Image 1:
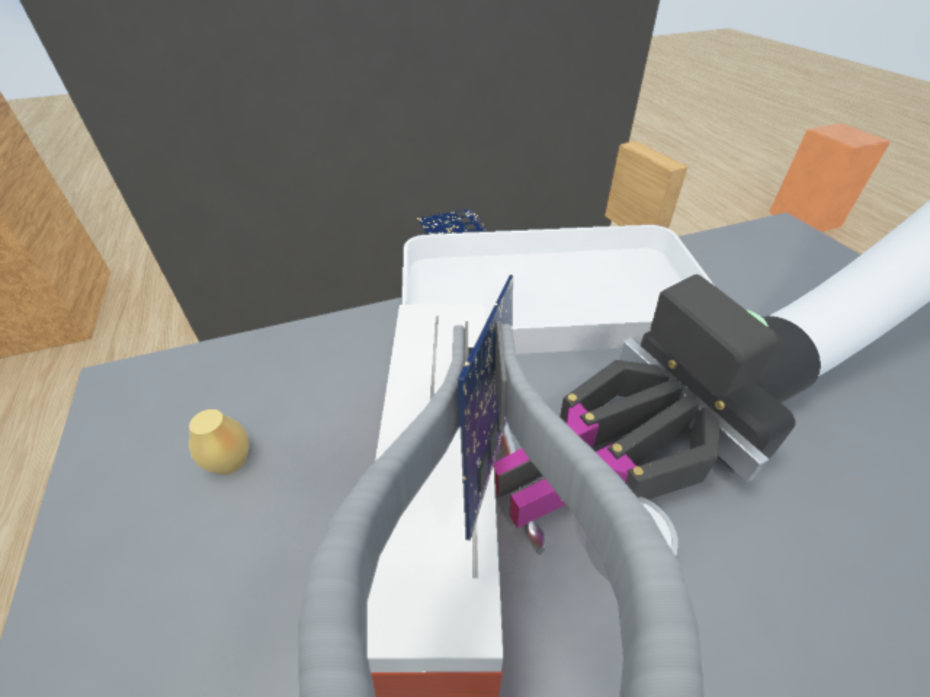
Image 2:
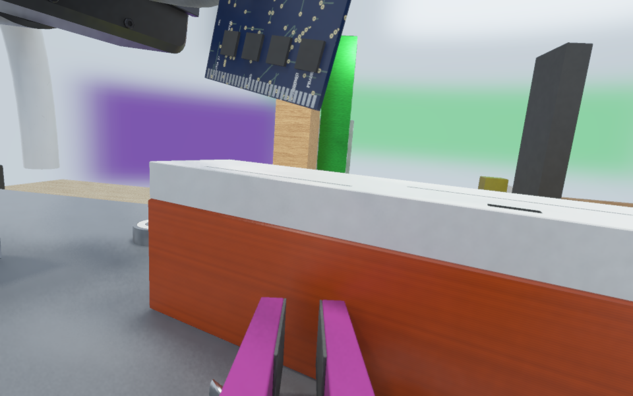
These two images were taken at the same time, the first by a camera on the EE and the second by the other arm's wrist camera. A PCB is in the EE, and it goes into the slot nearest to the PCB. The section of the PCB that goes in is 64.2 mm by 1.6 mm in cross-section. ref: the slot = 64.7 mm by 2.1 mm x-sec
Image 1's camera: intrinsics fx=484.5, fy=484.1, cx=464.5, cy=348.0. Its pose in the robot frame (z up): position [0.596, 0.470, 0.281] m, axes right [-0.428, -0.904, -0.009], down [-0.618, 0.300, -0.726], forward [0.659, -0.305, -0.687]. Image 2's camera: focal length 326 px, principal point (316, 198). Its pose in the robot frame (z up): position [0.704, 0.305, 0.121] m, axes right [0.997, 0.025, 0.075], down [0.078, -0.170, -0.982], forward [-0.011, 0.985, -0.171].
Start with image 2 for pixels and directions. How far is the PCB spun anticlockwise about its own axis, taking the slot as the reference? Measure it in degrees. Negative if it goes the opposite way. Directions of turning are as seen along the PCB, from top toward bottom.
-15
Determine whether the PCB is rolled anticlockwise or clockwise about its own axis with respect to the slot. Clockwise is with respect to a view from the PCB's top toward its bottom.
clockwise
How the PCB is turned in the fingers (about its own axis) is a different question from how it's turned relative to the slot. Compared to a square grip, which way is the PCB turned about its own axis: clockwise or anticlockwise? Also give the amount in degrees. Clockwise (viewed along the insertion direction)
clockwise, 15°
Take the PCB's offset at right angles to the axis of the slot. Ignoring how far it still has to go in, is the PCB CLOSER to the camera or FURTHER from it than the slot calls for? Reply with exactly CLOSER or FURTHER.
CLOSER
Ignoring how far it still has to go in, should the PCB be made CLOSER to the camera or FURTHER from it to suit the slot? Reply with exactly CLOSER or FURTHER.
FURTHER
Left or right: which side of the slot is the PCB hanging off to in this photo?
left
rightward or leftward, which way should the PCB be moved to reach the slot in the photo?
rightward
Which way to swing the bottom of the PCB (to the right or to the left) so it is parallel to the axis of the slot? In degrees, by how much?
right, 11°
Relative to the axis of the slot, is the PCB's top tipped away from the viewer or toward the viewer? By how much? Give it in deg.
toward, 6°
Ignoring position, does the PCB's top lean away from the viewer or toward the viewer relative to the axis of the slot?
toward
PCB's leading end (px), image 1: (491, 464)
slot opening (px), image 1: (474, 494)
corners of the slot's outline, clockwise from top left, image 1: (470, 429), (475, 429), (478, 576), (472, 576)
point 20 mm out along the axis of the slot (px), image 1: (474, 465)
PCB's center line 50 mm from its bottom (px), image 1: (490, 339)
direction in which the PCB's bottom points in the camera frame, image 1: [0.03, 0.86, 0.51]
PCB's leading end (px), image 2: (252, 91)
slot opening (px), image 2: (270, 175)
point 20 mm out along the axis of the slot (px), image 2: (273, 120)
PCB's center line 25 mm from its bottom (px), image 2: (270, 15)
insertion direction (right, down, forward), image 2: [-0.08, 0.98, 0.17]
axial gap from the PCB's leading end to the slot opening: 28.9 mm
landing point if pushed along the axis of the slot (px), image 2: (249, 174)
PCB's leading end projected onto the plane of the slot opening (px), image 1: (489, 506)
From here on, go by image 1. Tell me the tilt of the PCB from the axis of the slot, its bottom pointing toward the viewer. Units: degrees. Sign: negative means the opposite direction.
+13
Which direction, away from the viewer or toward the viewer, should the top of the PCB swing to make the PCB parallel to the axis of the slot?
toward
